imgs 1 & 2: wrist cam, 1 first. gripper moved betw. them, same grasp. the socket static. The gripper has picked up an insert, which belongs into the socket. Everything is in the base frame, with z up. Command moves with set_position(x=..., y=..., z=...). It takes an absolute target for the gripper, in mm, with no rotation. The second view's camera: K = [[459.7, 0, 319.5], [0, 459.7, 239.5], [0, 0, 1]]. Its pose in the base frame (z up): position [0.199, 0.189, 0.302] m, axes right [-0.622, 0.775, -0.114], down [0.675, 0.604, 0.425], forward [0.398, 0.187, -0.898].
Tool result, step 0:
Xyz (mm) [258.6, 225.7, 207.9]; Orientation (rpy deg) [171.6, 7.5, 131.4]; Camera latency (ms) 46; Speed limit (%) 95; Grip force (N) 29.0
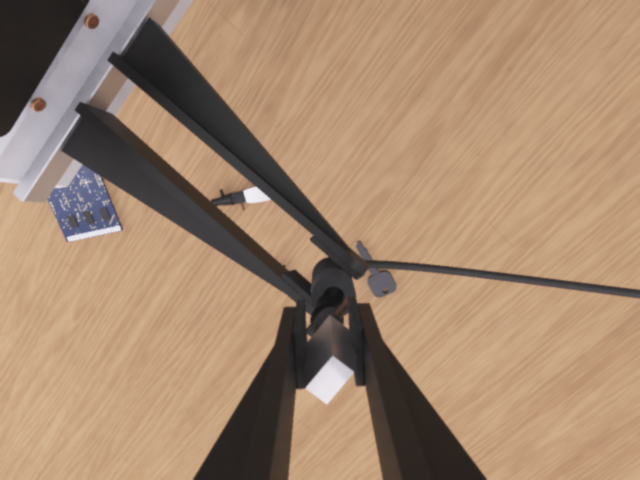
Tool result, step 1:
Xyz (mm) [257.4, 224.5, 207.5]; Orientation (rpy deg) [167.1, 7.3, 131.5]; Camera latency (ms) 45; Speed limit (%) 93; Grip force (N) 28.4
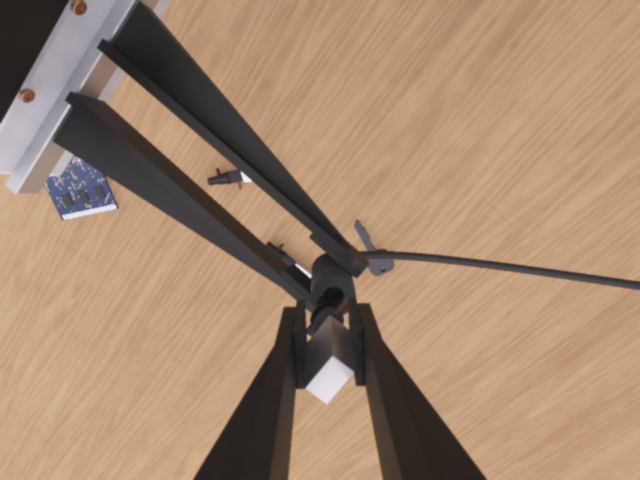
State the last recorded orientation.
[167.1, 7.3, 131.5]
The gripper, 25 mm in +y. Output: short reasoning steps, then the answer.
Now at [257.4, 224.5, 207.5]
Move by [0.0, 25.0, 0.0]
x: 257.4 + 0.0 = 257.4
y: 224.5 + 25.0 = 249.5
z: 207.5 + 0.0 = 207.5
So: set_position(x=257.4, y=249.5, z=207.5)
